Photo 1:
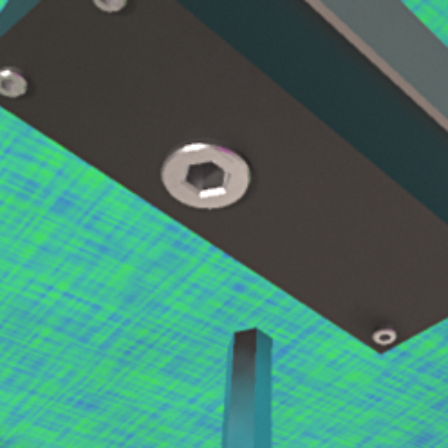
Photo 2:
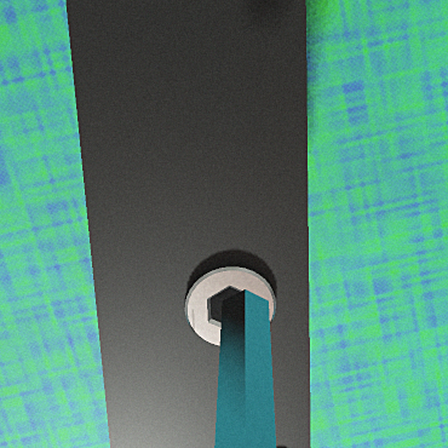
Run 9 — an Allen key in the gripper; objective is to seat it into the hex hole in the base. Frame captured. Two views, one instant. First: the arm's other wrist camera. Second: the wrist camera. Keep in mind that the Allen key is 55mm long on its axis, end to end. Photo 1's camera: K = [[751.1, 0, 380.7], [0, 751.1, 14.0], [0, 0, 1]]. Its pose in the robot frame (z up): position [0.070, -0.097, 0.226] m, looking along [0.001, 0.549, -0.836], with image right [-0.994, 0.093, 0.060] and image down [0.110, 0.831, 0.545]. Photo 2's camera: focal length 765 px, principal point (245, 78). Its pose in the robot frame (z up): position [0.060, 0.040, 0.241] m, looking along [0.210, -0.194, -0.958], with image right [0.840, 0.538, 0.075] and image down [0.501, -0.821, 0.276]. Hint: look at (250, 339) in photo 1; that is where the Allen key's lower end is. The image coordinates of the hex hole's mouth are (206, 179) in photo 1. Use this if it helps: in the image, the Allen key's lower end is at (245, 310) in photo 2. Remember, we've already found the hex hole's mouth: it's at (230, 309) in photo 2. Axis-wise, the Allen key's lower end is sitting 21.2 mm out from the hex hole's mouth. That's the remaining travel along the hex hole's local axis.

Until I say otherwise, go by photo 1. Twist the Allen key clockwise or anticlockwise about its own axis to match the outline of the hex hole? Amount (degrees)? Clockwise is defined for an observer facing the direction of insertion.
Anticlockwise, 2 degrees
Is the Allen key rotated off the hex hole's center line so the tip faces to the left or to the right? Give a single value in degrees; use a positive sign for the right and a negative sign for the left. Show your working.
Tip at (250, 339)
10 mm back along its center line: (247, 406)
If it were straight, that would be at (243, 408)
The difference has a component of 3.6 px to the right
At about 7.67 px/mm, that's 3.6 / 7.67 = 0.5 mm
Its rear end leans asin(0.5 / 10) = 3° that way, so its tip points to the left
=> -3
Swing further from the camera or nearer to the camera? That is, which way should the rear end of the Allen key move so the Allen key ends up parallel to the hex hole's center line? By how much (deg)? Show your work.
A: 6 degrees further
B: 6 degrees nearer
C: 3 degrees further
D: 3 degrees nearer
If it were straight, the Allen key would be seen about 56° from end-on
It's seen about 53° from end-on
Its rear end leans 56 - 53 = 3° nearer to the camera, so its tip points further from the camera
=> C
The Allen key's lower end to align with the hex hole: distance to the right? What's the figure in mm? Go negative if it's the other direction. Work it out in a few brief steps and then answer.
Tip at (250, 339), hex hole at (206, 179)
Gap along the axis ≈ 21.2 mm
Pushed straight in, it lands at (261, 224)
Its miss has a component of 60.7 px to the right
Scale that way ≈ 6.26 px/mm
Offset = 60.7 / 6.26 = 9.7 mm
=> -9.7
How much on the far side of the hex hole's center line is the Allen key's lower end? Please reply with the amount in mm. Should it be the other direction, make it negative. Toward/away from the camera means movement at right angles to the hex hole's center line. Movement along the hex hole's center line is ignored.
9.1
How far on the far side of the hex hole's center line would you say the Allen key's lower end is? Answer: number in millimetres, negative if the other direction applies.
9.1
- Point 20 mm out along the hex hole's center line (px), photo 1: (186, 286)
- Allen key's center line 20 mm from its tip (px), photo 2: (245, 430)
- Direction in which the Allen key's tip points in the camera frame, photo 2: [0.00, -0.28, 0.96]
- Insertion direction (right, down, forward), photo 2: [-0.08, -0.28, 0.96]
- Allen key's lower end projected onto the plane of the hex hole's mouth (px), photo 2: (234, 229)
